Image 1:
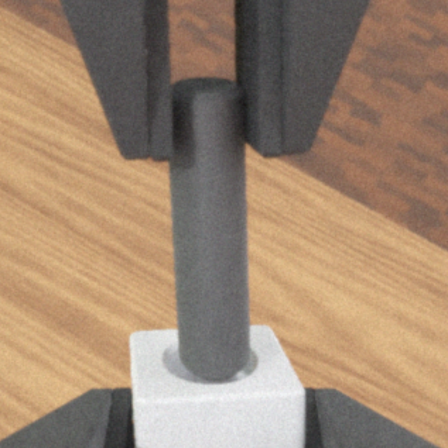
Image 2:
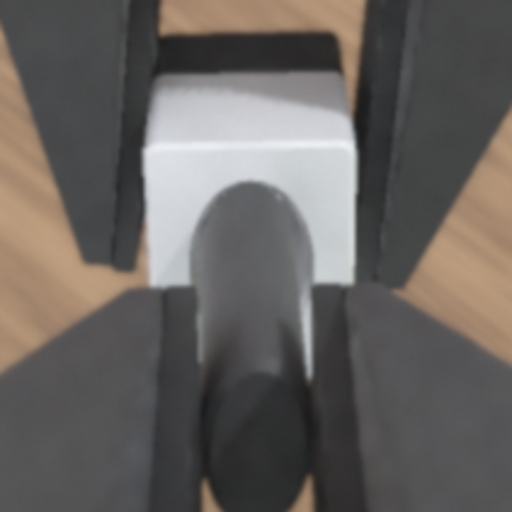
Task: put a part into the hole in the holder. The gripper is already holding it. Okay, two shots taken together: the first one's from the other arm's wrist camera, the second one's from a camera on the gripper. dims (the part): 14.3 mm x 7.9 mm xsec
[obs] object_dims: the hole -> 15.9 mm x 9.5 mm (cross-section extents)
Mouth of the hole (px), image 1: (209, 358)
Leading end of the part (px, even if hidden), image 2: (246, 255)
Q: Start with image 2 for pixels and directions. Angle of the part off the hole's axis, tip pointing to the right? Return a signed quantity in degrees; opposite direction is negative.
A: -1
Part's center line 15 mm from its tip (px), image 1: (209, 225)
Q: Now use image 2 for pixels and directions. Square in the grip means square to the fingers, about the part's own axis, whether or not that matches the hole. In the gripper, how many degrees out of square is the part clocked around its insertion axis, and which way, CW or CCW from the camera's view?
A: 3° CW
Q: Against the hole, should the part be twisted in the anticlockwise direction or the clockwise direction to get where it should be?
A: anticlockwise
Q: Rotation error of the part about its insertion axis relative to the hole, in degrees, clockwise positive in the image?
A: +3
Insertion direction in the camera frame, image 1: [0.02, 0.95, 0.30]
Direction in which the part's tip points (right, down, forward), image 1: [0.03, 0.93, 0.36]
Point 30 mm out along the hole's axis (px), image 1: (203, 81)
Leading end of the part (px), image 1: (214, 357)
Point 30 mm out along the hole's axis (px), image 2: (255, 494)
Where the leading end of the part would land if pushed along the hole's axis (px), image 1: (214, 362)
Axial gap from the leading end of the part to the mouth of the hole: 0.6 mm
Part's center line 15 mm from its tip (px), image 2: (252, 345)
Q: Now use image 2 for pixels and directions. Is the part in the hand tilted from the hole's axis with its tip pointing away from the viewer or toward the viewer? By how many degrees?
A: Away, 4°
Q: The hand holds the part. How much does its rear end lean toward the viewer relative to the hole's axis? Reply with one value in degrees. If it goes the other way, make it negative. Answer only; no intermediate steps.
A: 4
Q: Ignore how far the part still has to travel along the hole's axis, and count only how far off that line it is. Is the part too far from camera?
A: No
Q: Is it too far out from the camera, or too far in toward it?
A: Too far in toward the camera, 1.7 mm.
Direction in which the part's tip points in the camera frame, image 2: [-0.02, -0.42, 0.91]
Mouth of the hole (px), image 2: (251, 268)
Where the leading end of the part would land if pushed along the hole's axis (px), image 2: (246, 251)
